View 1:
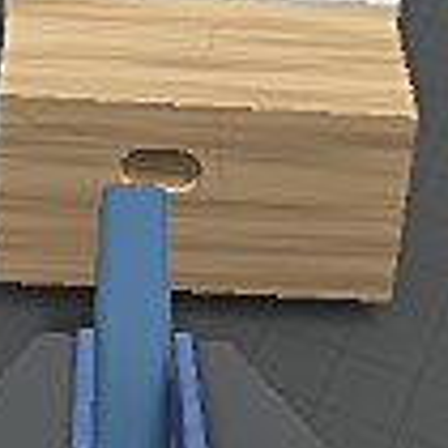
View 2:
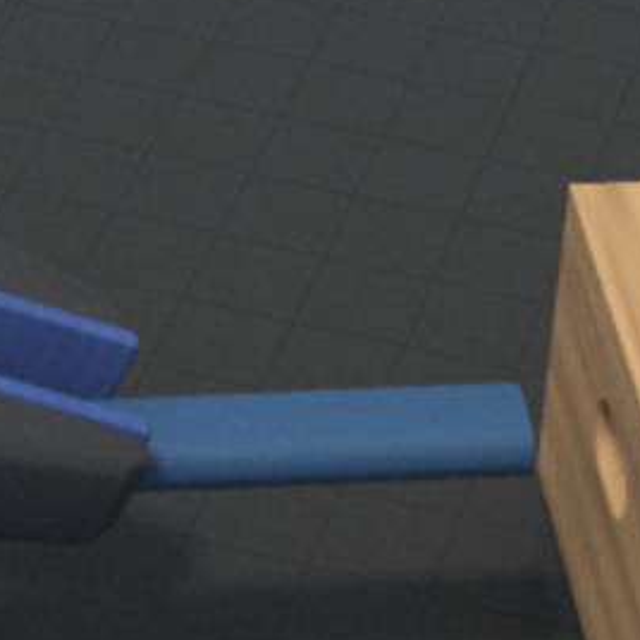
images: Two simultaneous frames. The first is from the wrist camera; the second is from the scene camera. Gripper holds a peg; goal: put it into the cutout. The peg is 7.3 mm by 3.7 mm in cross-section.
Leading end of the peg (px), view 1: (134, 198)
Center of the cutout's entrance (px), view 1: (160, 170)
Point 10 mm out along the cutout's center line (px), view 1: (160, 232)
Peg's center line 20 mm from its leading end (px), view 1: (131, 336)
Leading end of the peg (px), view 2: (523, 429)
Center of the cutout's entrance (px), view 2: (610, 457)
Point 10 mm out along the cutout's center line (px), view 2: (456, 464)
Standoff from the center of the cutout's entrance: 5.2 mm
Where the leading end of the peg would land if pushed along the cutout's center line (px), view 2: (602, 425)
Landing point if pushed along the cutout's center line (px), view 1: (134, 166)
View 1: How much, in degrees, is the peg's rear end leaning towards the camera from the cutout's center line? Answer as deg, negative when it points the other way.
0
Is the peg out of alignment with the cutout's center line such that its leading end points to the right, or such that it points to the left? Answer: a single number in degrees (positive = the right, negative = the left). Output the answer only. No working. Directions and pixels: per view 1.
0
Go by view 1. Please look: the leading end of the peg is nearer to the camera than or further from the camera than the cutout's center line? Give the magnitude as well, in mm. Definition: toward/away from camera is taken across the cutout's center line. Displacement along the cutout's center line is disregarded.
0.5 mm nearer
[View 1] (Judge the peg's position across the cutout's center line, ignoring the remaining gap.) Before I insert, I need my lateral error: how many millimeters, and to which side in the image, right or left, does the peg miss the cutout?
2.8 mm, left
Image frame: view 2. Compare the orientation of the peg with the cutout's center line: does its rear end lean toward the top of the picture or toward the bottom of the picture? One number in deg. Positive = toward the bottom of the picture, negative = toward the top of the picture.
0
